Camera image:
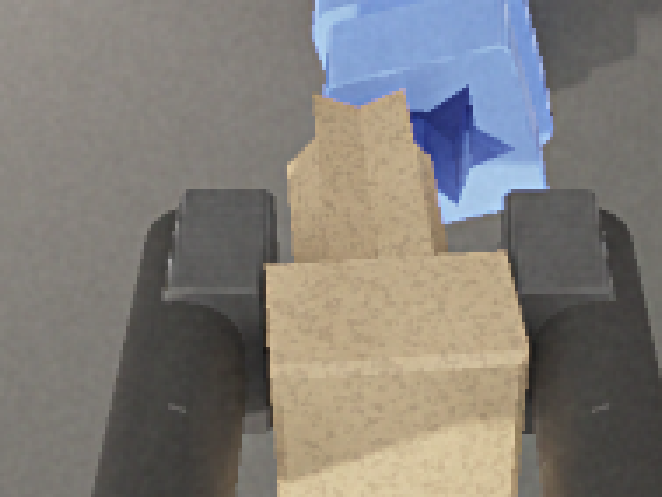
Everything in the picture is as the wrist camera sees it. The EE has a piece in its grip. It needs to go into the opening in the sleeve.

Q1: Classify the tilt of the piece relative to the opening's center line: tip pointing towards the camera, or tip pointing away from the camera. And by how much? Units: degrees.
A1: 1° towards

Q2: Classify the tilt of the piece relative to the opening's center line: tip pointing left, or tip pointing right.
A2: left

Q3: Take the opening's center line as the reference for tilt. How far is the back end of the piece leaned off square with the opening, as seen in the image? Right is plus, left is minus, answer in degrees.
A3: 5°

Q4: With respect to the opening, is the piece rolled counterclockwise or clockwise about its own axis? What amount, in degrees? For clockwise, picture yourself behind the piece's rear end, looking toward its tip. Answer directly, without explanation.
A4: 15° clockwise

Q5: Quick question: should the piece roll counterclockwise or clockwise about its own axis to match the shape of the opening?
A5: counterclockwise

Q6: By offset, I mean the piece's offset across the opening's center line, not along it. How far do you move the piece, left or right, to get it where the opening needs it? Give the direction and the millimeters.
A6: 10.3 mm right
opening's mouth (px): [438, 146]
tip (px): [359, 141]
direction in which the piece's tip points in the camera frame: [-0.09, -0.63, 0.77]
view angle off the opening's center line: 35°
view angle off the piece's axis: 36°
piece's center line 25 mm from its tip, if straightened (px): [356, 265]
